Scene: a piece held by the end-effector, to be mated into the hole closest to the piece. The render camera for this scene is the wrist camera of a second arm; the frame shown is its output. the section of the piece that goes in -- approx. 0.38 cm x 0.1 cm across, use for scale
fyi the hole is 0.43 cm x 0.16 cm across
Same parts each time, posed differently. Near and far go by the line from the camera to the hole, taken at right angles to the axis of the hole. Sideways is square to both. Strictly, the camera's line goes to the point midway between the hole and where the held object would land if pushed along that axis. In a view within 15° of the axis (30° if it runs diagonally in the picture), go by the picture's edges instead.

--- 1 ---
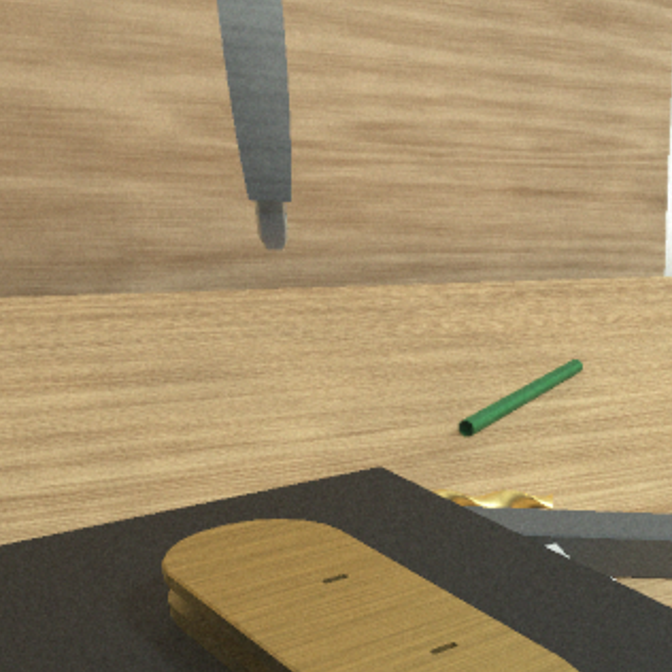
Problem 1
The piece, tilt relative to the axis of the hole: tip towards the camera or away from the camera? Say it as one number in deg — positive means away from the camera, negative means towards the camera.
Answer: -0.4

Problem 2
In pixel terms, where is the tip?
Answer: (274, 249)

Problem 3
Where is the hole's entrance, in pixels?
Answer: (335, 578)

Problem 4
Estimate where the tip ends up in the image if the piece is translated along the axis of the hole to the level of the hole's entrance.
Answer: (314, 584)

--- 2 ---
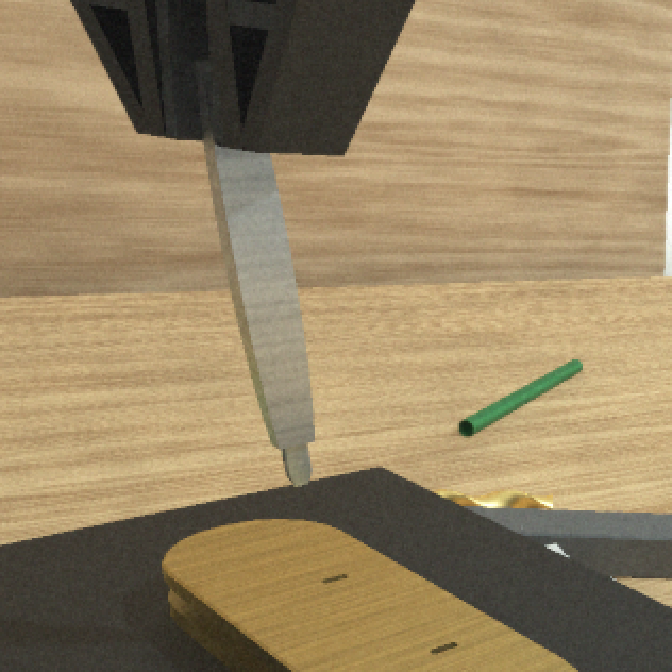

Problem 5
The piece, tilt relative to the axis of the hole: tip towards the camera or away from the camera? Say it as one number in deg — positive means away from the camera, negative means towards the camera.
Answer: 1.5

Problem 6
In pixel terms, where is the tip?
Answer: (301, 484)

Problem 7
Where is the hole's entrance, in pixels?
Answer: (335, 578)

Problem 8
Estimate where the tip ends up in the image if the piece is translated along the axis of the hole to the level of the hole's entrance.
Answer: (314, 597)

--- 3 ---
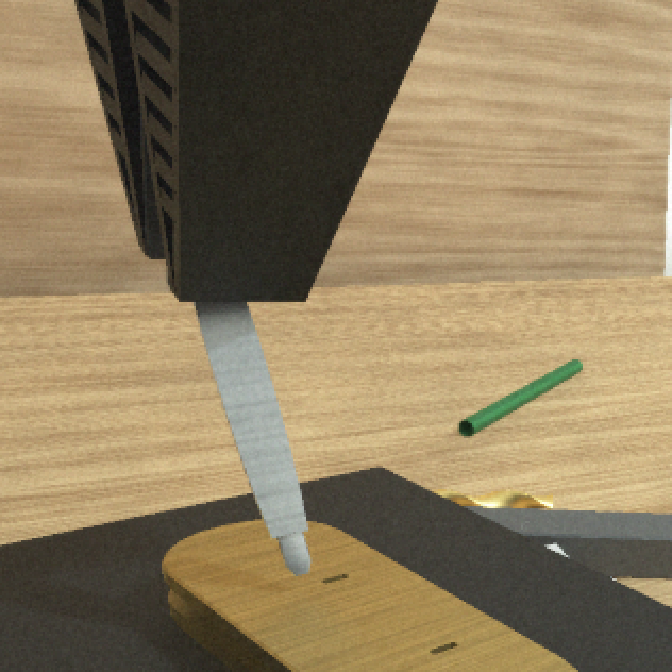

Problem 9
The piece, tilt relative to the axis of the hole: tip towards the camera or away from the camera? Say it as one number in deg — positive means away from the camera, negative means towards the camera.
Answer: -24.6

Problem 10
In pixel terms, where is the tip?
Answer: (302, 574)

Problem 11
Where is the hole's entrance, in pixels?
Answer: (335, 578)

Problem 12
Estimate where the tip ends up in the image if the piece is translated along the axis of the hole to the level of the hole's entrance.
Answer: (304, 591)

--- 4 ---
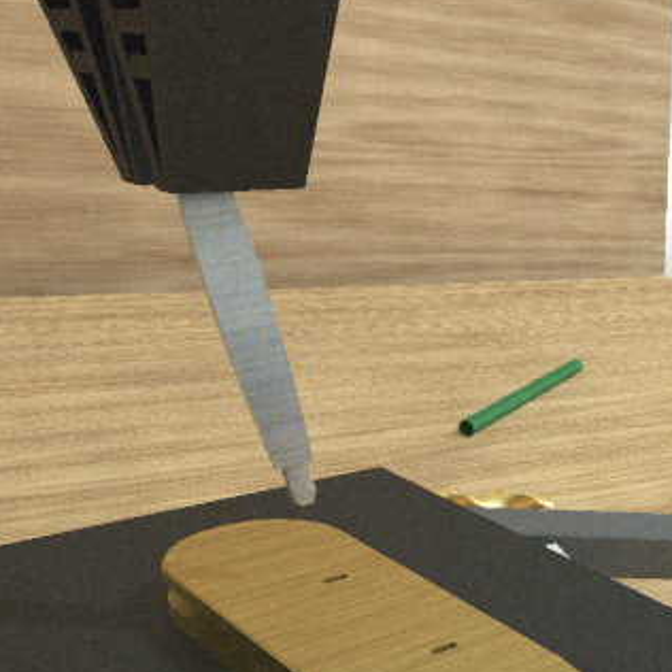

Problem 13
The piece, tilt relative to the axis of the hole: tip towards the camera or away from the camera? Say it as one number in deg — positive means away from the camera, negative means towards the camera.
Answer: -6.7

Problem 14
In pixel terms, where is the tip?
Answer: (306, 504)

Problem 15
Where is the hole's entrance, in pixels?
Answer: (335, 578)

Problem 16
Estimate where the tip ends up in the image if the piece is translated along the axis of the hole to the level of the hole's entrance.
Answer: (316, 583)

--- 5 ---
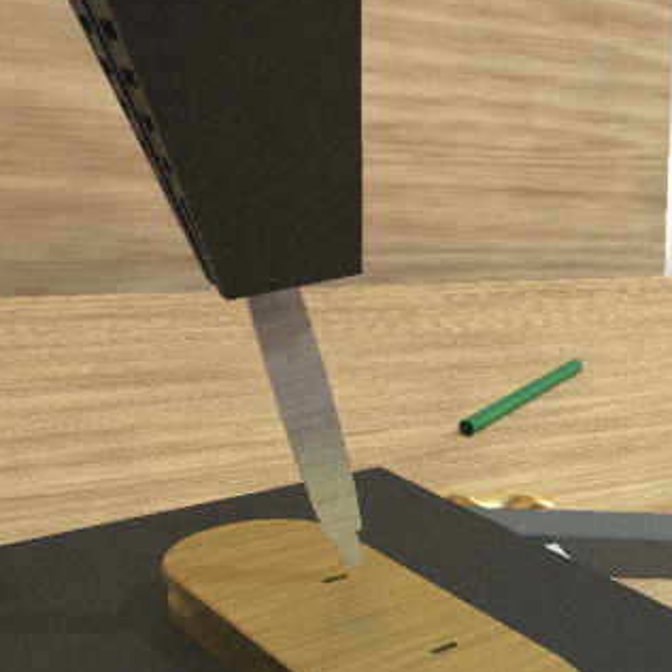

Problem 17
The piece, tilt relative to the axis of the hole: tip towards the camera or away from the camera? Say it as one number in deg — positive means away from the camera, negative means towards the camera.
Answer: 4.2

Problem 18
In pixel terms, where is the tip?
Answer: (353, 565)

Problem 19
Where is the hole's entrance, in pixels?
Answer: (335, 578)

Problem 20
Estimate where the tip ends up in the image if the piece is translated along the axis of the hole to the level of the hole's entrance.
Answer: (355, 579)

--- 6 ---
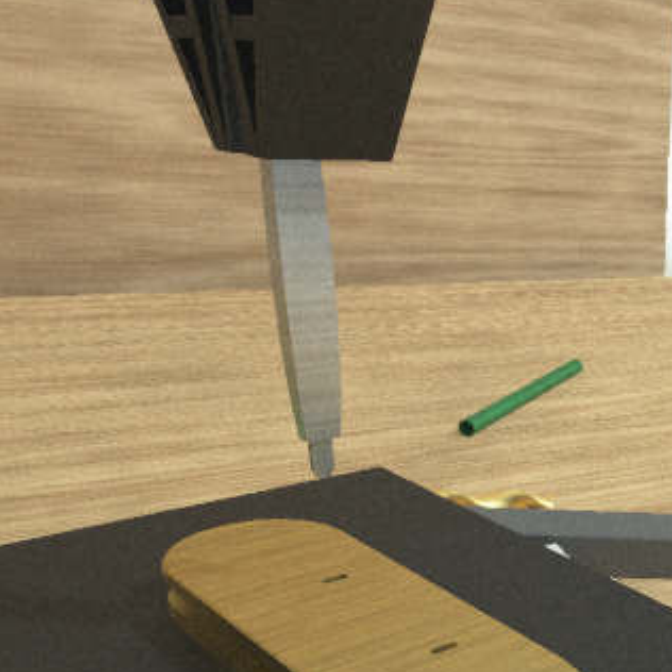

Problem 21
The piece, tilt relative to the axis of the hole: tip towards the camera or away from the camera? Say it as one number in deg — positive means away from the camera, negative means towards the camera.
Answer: 0.0

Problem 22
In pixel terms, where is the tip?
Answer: (324, 477)

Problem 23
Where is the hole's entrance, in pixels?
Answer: (335, 578)

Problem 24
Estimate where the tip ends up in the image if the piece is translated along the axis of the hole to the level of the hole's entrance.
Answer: (335, 578)
